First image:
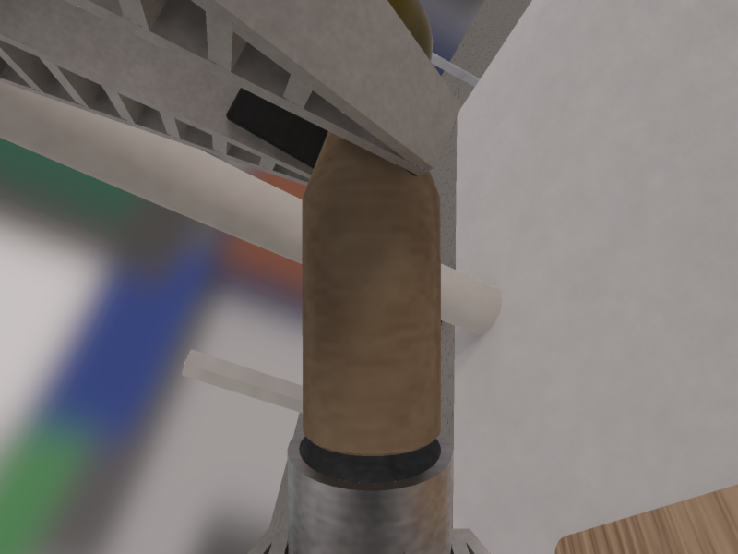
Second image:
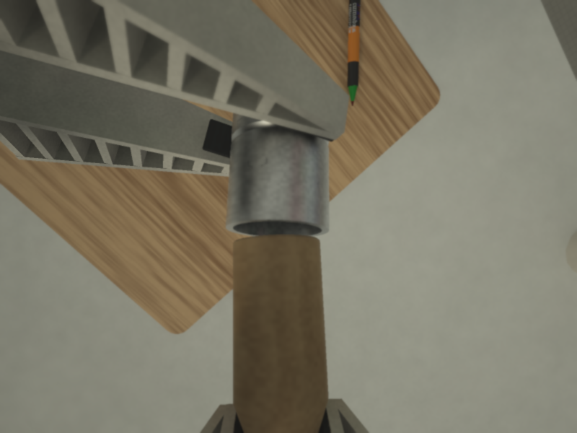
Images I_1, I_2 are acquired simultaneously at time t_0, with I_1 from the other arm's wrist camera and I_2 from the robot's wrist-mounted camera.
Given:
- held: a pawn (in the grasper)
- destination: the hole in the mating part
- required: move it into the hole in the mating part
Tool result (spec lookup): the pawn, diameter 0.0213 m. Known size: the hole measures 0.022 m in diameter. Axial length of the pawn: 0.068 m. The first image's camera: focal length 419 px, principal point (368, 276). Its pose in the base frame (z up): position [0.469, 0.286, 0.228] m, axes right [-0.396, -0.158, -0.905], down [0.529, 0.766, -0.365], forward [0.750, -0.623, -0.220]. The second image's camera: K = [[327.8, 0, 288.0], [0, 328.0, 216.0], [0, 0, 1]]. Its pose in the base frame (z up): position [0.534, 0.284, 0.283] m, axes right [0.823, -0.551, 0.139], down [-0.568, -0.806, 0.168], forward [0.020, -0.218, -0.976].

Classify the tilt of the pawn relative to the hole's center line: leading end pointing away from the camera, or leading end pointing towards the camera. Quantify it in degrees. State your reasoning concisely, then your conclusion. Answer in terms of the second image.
If it were straight, the pawn would be seen about 82° from end-on
It's seen about 82° from end-on
Its back end leans 82 - 82 = 0°
Answer: 0 degrees
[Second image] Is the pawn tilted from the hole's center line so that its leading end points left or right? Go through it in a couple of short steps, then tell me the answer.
Leading end at (276, 240)
30 mm back along its center line: (280, 371)
If it were straight, that would be at (272, 371)
The difference has a component of 7.8 px right
At about 4.39 px/mm, that's 7.8 / 4.39 = 1.8 mm
Its back end leans asin(1.8 / 30) = 3° that way, so its leading end points left
Answer: Left
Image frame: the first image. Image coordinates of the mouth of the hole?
(370, 444)
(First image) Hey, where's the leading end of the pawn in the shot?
(371, 428)
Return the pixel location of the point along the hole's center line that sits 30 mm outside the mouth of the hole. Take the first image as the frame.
(371, 252)
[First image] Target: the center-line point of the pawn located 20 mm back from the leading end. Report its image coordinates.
(371, 300)
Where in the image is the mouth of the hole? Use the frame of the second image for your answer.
(277, 230)
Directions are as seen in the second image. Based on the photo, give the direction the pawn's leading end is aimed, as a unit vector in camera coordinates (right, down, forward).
[-0.04, -0.98, 0.20]
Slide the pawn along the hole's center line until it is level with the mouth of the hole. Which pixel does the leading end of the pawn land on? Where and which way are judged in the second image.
(276, 230)
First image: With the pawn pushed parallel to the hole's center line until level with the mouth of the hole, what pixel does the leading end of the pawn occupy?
(371, 444)
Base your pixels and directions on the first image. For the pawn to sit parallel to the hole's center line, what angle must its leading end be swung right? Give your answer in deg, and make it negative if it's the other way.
-1
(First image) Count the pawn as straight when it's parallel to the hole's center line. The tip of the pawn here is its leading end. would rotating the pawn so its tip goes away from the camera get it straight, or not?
yes
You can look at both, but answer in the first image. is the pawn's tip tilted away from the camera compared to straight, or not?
no
